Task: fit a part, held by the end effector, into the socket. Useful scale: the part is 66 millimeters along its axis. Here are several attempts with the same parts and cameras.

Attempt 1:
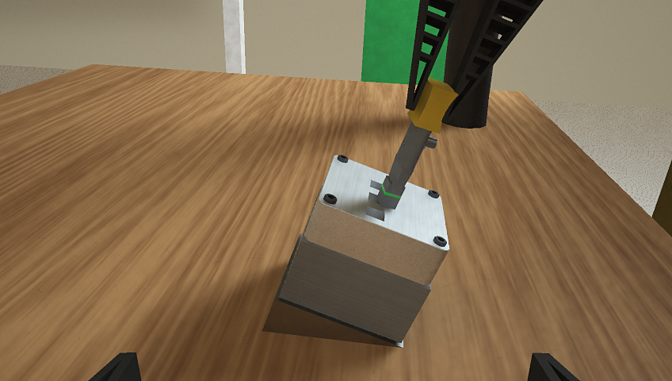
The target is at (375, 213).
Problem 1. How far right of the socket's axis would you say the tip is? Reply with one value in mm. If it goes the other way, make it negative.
3
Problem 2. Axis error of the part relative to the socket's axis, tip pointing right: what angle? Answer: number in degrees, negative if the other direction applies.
0.0
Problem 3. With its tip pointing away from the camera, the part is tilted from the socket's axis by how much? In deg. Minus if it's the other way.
0.0
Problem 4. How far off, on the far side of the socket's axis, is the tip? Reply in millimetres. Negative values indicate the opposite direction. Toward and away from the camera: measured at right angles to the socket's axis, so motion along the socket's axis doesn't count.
15
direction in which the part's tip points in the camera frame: [-0.34, 0.84, 0.43]

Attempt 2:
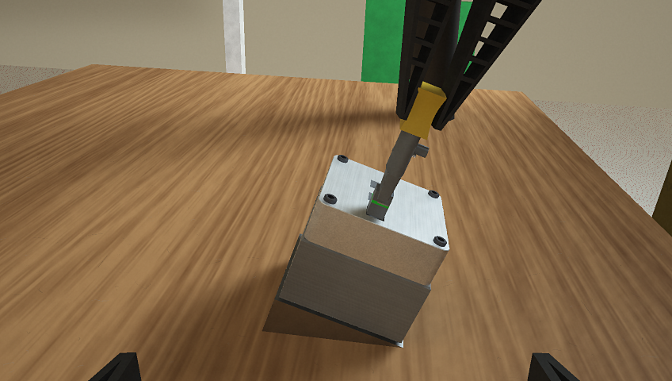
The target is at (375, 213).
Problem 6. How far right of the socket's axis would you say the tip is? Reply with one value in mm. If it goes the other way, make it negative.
0
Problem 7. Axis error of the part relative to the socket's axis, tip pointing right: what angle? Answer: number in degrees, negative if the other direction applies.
0.1
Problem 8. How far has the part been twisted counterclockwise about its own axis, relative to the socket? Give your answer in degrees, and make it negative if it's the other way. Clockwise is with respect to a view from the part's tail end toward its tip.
0.0
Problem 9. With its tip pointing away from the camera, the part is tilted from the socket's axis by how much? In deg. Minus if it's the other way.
0.1
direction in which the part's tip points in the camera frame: [-0.34, 0.84, 0.43]

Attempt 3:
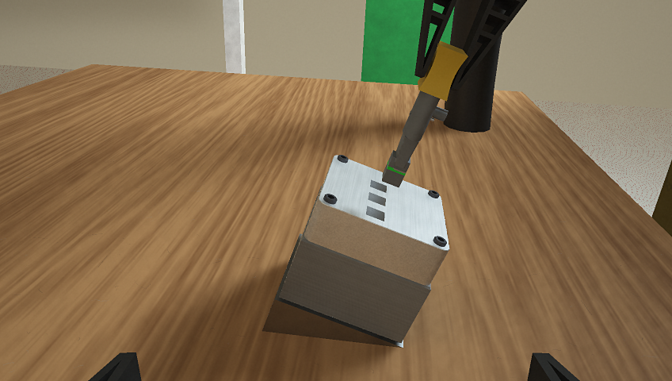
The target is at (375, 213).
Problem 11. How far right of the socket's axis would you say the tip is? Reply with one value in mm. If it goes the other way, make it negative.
0
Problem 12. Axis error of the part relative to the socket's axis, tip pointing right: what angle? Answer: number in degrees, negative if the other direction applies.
0.0
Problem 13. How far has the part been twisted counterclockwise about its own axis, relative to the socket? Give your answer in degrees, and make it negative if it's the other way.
0.0
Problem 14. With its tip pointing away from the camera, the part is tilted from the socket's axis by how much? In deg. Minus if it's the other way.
0.0
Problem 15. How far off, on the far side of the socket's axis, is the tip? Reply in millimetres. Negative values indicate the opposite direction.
0
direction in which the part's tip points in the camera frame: [-0.34, 0.84, 0.43]

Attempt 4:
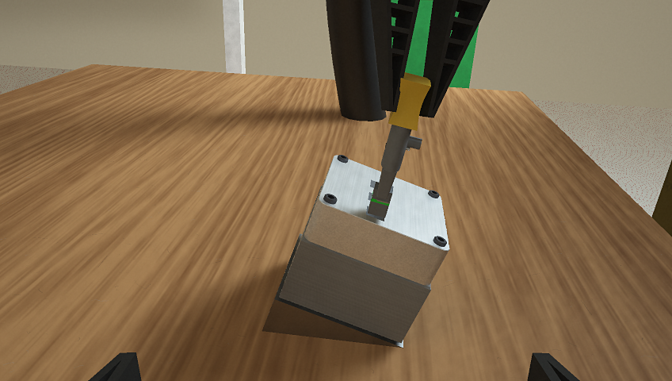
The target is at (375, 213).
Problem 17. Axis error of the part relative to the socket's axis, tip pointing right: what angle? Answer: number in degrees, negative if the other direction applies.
7.5
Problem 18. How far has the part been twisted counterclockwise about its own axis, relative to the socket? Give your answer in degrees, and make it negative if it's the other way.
-1.6
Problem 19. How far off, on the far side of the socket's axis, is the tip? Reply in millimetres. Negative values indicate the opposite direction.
-3
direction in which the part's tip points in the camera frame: [-0.22, 0.88, 0.42]

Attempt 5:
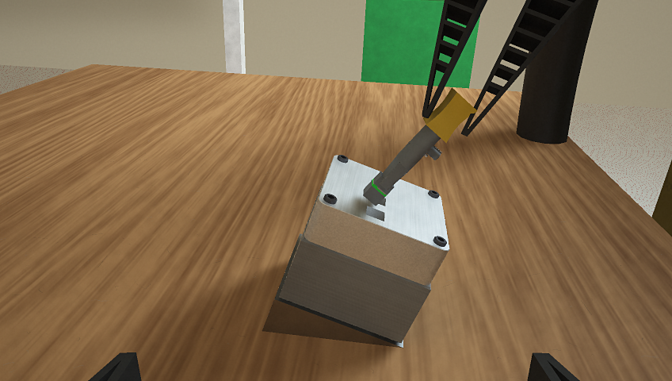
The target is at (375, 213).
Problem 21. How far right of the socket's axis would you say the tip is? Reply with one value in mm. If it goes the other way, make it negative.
-6
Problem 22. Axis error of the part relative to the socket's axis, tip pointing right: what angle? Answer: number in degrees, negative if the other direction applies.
-19.0
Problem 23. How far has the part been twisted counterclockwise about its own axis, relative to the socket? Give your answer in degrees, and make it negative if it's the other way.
-0.4
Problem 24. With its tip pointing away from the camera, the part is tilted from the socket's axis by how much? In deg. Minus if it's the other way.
-8.7
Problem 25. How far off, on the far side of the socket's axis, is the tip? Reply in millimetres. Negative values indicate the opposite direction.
7
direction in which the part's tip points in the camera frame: [-0.65, 0.70, 0.30]

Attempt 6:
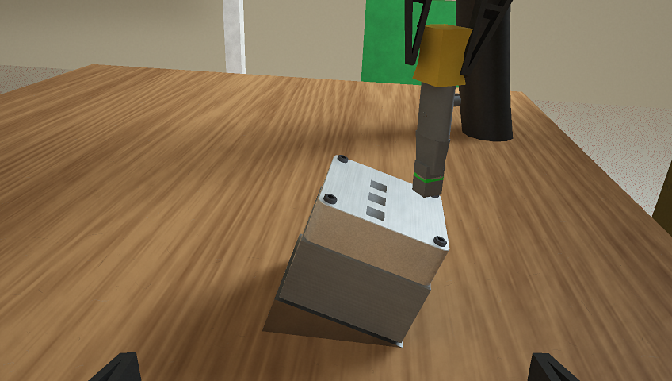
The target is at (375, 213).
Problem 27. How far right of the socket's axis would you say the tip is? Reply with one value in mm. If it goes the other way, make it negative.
17
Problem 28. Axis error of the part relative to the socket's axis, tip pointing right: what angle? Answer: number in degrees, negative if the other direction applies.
18.7
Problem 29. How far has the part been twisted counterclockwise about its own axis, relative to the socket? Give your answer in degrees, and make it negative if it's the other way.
31.7
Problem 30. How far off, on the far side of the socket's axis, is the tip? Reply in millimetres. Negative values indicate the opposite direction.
-24
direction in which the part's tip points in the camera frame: [-0.02, 0.91, 0.41]

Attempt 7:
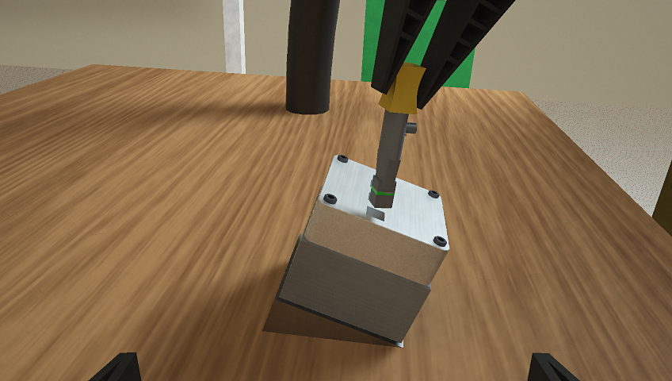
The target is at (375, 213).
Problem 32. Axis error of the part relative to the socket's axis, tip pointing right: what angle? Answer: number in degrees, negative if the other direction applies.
13.6
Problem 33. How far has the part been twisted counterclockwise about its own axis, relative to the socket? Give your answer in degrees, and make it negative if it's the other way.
19.0
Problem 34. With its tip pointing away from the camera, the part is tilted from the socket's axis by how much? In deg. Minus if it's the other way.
-3.1
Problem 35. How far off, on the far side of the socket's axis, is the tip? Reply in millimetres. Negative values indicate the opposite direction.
-4
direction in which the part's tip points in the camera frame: [-0.13, 0.93, 0.35]

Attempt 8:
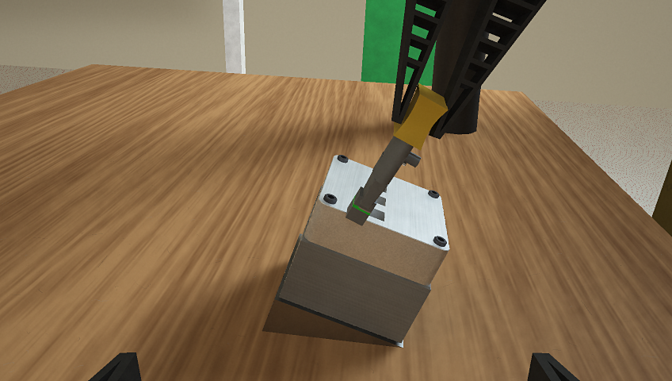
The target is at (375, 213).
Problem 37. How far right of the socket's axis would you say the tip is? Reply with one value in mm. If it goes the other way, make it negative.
-9
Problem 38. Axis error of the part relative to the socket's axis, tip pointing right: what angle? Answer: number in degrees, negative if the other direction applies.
-8.2
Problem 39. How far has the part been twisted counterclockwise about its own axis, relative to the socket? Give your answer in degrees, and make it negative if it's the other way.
1.5
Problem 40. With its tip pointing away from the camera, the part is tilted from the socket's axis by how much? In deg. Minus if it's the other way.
1.2
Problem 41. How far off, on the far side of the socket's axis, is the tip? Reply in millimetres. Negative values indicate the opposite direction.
-16
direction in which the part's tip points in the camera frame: [-0.46, 0.76, 0.45]
